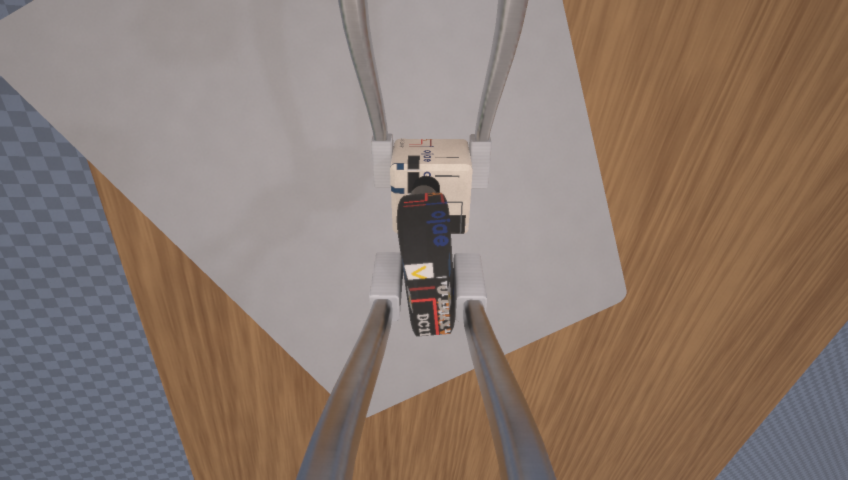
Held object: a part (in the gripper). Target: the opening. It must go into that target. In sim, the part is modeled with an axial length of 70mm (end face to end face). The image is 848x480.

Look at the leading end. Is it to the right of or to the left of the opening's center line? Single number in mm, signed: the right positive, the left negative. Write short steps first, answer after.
Leading end at [424, 202], opening at [426, 194]
Gap along the axis ≈ 5.1 mm
Pushed straight in, it lands at [424, 197]
Its miss has a component of 2.0 px to the left
Scale that way ≈ 2.11 px/mm
Offset = 2.0 / 2.11 = 0.9 mm
Final answer: -0.9

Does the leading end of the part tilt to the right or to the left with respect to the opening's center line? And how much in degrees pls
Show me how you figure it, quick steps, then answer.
Leading end at [424, 202]
50 mm back along its center line: [428, 270]
If it were straight, that would be at [422, 270]
The difference has a component of 5.7 px to the right
At about 2.67 px/mm, that's 5.7 / 2.67 = 2.1 mm
Its rear end leans asin(2.1 / 50) = 2° that way, so its leading end points to the left
Final answer: 2° left

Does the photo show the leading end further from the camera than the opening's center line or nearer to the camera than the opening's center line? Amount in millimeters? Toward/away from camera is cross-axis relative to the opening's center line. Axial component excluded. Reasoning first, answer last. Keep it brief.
Leading end at [424, 202], opening at [426, 194]
Gap along the axis ≈ 5.1 mm
Pushed straight in, it lands at [424, 197]
Its miss has a component of 2.7 px further from the camera
Scale that way ≈ 1.85 px/mm
Offset = 2.7 / 1.85 = 1.5 mm
Final answer: 1.5 mm further

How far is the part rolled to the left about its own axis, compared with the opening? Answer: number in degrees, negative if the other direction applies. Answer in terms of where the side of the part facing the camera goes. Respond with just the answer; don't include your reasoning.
5

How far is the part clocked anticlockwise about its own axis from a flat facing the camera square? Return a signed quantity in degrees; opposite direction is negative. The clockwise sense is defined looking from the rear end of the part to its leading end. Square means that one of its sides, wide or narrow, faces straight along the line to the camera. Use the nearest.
2

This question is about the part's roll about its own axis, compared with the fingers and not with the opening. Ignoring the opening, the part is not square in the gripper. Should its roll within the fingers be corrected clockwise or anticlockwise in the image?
Clockwise

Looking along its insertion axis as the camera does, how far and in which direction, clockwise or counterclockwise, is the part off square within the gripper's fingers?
It's 5° counterclockwise off square in the fingers.
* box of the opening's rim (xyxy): [412, 175, 440, 211]
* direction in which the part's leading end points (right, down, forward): [-0.03, -0.58, 0.82]
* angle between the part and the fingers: 2°
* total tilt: 2°
